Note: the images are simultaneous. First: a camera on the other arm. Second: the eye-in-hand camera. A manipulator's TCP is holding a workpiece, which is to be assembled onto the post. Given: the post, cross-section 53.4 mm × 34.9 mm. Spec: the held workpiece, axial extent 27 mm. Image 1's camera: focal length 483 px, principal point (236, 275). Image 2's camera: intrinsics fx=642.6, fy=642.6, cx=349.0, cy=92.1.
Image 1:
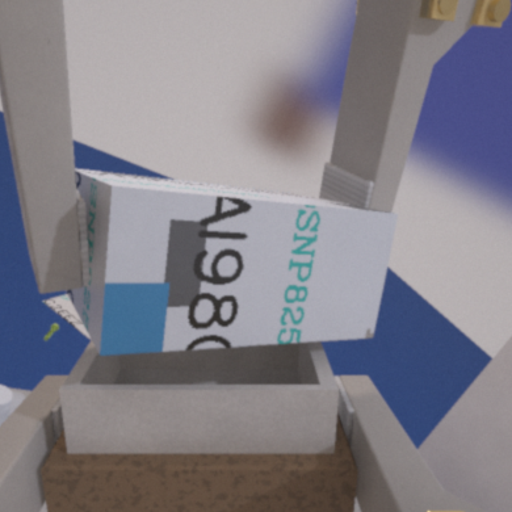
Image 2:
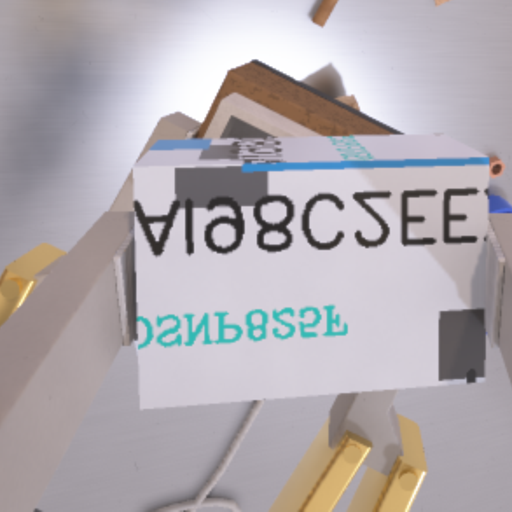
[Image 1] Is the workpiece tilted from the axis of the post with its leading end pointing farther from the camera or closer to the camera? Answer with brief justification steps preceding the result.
Leading end at (213, 312)
20 mm back along its center line: (224, 224)
If it were straight, that would be at (211, 224)
The difference has a component of 1.8 px farther from the camera
At about 1.01 px/mm, that's 1.8 / 1.01 = 1.8 mm
Its rear end leans asin(1.8 / 20) = 5° that way, so its leading end points closer to the camera
So: closer
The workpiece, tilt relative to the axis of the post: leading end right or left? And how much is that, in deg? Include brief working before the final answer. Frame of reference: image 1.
Leading end at (213, 312)
20 mm back along its center line: (224, 224)
If it were straight, that would be at (211, 224)
The difference has a component of 12.7 px right
At about 4.69 px/mm, that's 12.7 / 4.69 = 2.7 mm
Its rear end leans asin(2.7 / 20) = 8° that way, so its leading end points left
So: 8° left
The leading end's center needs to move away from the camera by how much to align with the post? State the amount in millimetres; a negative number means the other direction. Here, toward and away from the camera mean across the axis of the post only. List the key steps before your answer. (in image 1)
Image 1: leading end at (213, 312), post at (204, 348)
Image 2: leading end at (305, 231), post at (296, 224)
Let g be the gap along the axis, d the offset away from image 1's camera, and s the offset to the right in image 1
s ≈ 2.1 mm
In image 1 it looks 7.9 mm out along the axis: 0.89 g + 0.45 d = 7.9
In image 2 it looks 0.9 mm out along the axis: 0.32 g - 0.94 d + 0.11 s = 0.9
Solving: g = 7.9 mm, d = 2.0 mm
So: -2.0
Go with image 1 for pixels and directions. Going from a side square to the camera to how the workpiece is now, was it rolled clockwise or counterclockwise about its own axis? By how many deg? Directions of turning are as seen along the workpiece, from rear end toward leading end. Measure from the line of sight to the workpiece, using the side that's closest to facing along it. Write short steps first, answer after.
Across its leading end, its midline runs from (78, 316) to (317, 309)
Square to the camera, that would run from (82, 296) to (341, 328)
So it's rolled about 27° counterclockwise
So: 27° counterclockwise
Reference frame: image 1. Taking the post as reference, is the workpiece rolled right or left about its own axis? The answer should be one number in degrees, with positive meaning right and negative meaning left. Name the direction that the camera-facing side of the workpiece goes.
27
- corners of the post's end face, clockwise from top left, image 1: (106, 317), (311, 317), (338, 390), (59, 390)
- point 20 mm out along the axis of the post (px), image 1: (202, 263)
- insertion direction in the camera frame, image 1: [0.00, 0.95, 0.31]
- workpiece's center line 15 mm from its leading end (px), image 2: (312, 255)
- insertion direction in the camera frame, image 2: [0.01, -0.11, 0.99]
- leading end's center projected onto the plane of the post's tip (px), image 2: (308, 219)
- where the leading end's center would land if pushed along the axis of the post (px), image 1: (213, 344)
